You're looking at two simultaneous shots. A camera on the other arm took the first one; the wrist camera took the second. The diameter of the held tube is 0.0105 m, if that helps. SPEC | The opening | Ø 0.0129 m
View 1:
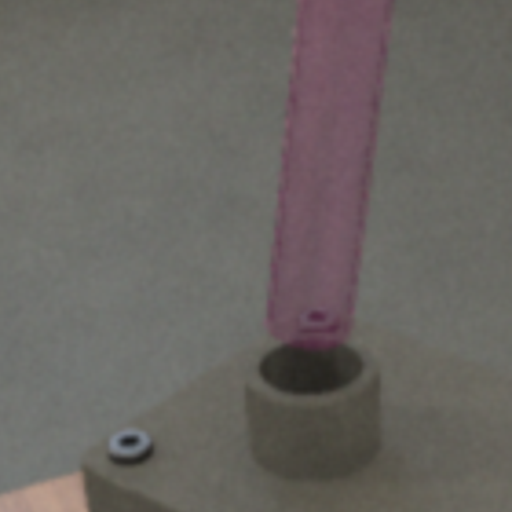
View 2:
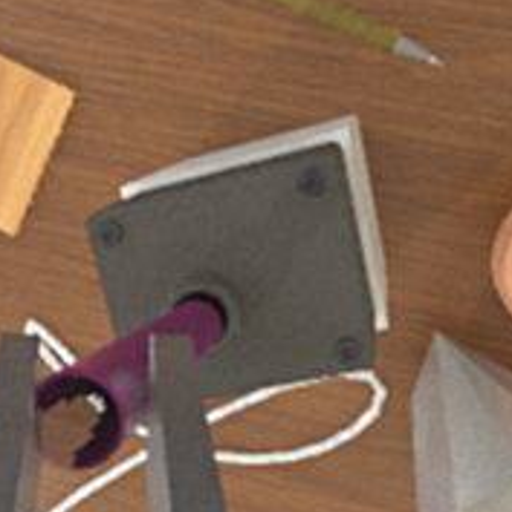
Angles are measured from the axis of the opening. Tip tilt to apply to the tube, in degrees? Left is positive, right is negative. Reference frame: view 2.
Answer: -3°

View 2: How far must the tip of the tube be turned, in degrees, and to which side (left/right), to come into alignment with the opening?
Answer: 3 degrees, right

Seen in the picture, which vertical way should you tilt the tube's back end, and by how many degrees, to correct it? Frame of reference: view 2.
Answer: Down, 8°

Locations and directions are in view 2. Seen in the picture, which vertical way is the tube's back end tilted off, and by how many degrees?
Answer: Up, 8°
